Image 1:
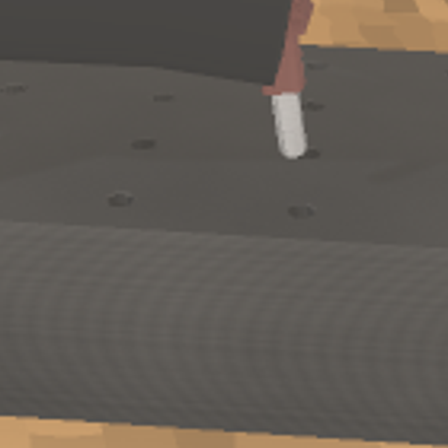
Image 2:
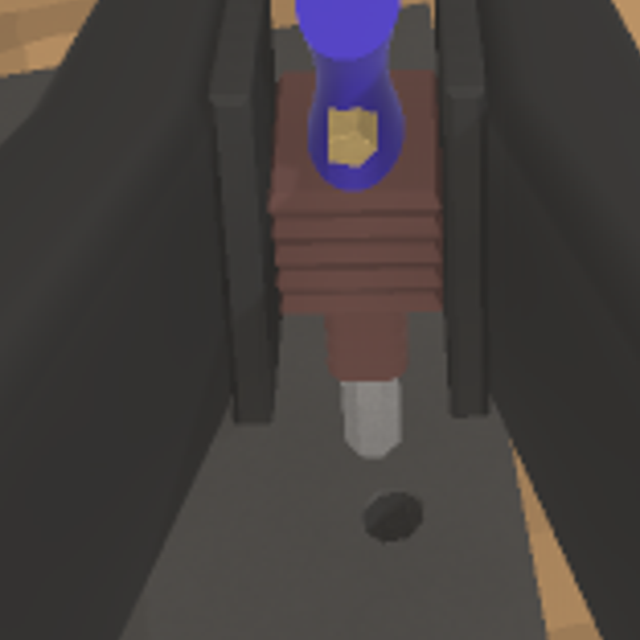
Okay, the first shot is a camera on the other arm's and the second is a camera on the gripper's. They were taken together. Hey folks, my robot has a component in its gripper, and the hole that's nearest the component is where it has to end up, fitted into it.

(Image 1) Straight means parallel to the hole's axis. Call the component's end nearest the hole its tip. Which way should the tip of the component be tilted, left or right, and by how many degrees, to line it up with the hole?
Left, 10 degrees

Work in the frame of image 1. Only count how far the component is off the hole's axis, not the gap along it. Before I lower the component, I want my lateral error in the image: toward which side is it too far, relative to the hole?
The left.

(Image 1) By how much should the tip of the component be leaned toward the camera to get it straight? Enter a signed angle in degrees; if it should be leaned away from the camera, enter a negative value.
6°
